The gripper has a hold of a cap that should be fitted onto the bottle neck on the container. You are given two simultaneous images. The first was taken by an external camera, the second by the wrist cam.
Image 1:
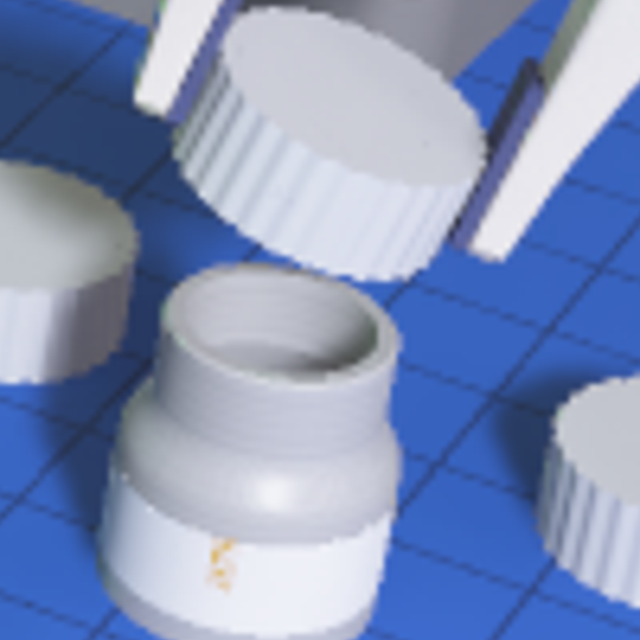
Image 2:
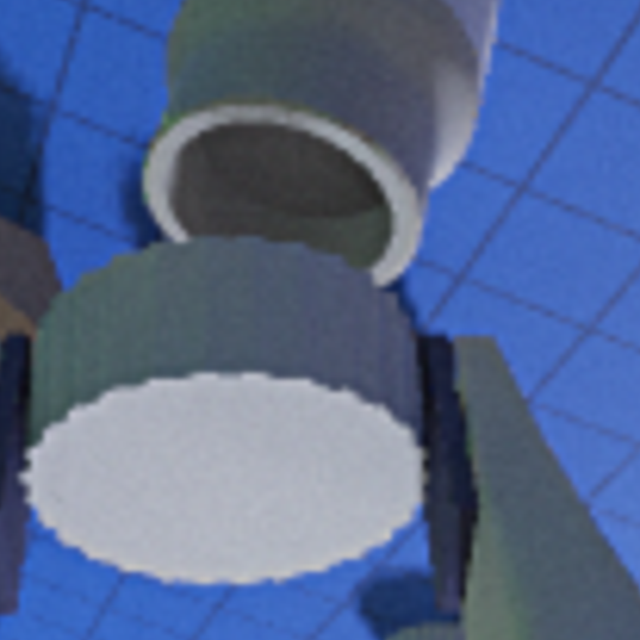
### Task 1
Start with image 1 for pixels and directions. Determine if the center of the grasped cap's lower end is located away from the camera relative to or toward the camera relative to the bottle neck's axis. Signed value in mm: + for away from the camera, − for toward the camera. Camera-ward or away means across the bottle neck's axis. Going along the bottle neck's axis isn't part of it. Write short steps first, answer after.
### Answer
Image 1: leading end at [304, 188], bottle neck at [282, 322]
Image 2: leading end at [225, 359], bottle neck at [278, 209]
Let g be the gap along the axis, d the offset away from image 1's camera, and s the offset to the right in image 1
s ≈ -0.3 mm
In image 1 it looks 16.6 mm out along the axis: 0.86 g + 0.51 d = 16.6
In image 2 it looks 14.9 mm out along the axis: 0.75 g - 0.65 d - 0.14 s = 14.9
Solving: g = 19.5 mm, d = -0.3 mm
=> -0.3

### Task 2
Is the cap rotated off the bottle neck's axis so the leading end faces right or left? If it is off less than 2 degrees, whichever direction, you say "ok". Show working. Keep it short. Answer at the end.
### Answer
Leading end at [304, 188]
10 mm back along its center line: [339, 124]
If it were straight, that would be at [317, 117]
The difference has a component of 22.8 px right
At about 8.32 px/mm, that's 22.8 / 8.32 = 2.7 mm
Its back end leans asin(2.7 / 10) = 16° that way, so its leading end points left
=> Left
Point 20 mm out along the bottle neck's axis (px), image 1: [307, 183]
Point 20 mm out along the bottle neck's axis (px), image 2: [226, 360]
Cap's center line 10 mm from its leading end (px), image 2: [226, 449]
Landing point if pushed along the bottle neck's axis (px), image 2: [275, 211]
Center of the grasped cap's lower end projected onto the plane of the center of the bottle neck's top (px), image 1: [279, 323]

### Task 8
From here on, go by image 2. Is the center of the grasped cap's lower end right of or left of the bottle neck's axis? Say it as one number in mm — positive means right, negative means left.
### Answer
-0.2

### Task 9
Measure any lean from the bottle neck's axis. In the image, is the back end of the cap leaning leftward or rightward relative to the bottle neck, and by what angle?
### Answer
Rightward, 16°
